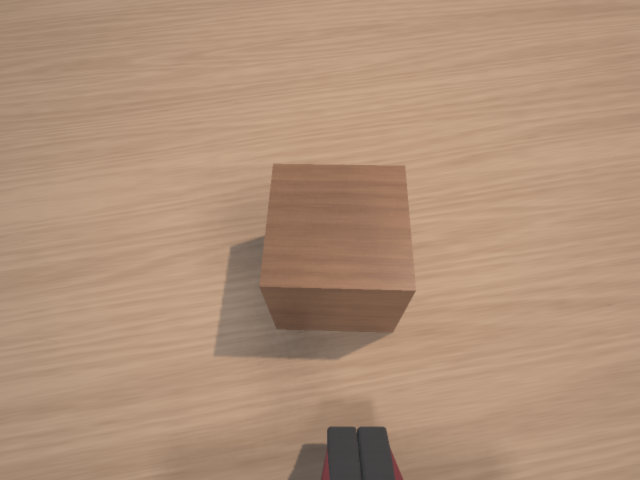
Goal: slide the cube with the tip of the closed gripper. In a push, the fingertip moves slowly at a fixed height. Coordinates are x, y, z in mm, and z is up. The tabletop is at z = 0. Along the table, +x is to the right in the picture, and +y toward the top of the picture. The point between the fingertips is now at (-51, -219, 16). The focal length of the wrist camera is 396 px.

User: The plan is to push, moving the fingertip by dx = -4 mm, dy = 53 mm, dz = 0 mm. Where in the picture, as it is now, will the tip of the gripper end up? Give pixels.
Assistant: (340, 291)

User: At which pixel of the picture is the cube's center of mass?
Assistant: (336, 253)

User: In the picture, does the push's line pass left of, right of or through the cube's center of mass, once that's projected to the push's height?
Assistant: Through it

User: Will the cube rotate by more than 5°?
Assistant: No.

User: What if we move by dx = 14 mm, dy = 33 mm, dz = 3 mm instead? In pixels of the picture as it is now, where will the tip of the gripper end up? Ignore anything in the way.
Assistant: (392, 339)
